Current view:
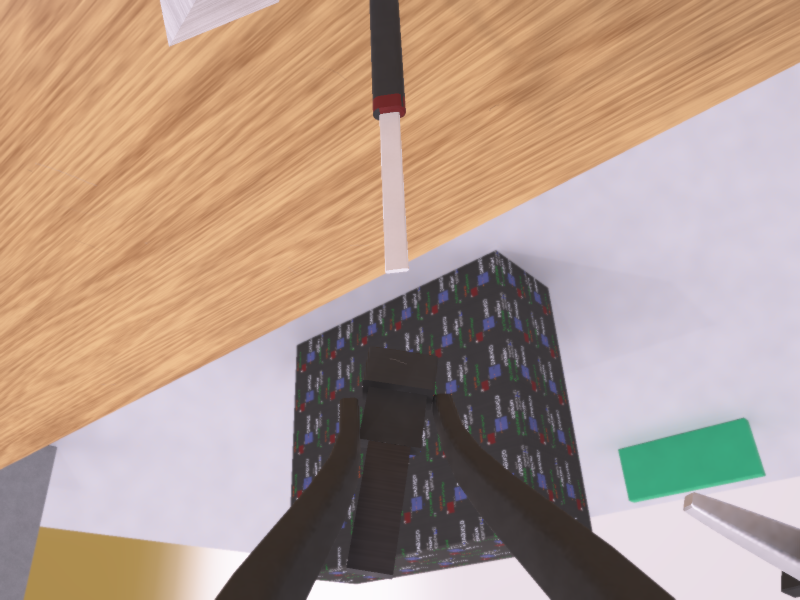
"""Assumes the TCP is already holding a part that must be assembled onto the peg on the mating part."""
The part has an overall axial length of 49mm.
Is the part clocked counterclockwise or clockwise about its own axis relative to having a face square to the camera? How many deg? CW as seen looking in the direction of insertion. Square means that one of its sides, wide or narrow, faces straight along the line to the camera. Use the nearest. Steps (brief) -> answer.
Across its leading end, its midline runs from (368, 356) to (436, 366)
Square to the camera, that would run from (368, 356) to (436, 367)
So it's rolled about 1° counterclockwise
So: Counterclockwise, 1°
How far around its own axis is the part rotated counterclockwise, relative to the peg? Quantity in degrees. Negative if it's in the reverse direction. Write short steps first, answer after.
Across its leading end, its midline runs from (368, 356) to (436, 366)
Matched to the peg, that would run from (369, 359) to (436, 363)
So it's rolled about 11° clockwise
So: -11
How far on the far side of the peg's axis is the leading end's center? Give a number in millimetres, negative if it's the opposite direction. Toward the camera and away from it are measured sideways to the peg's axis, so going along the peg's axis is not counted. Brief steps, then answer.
Leading end at (402, 361), peg at (397, 270)
Gap along the axis ≈ 24.0 mm
Pushed straight on, it lands at (398, 278)
Its miss has a component of 8.1 px away from the camera
Scale that way ≈ 2.05 px/mm
Offset = 8.1 / 2.05 = 4.0 mm
So: +4.0
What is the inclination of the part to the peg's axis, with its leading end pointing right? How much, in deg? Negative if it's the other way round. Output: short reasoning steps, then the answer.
Leading end at (402, 361)
30 mm back along its center line: (383, 482)
If it were straight, that would be at (408, 485)
The difference has a component of 24.7 px left
At about 4.52 px/mm, that's 24.7 / 4.52 = 5.5 mm
Its rear end leans asin(5.5 / 30) = 11° that way, so its leading end points right
So: +11
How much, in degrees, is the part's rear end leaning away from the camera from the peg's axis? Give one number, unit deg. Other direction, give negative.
-3
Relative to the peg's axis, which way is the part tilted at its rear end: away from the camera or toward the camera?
Toward
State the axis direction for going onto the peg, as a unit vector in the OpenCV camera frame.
[-0.04, -0.86, 0.51]
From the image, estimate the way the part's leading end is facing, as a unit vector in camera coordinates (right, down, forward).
[0.14, -0.83, 0.54]
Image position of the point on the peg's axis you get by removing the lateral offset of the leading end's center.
(401, 355)
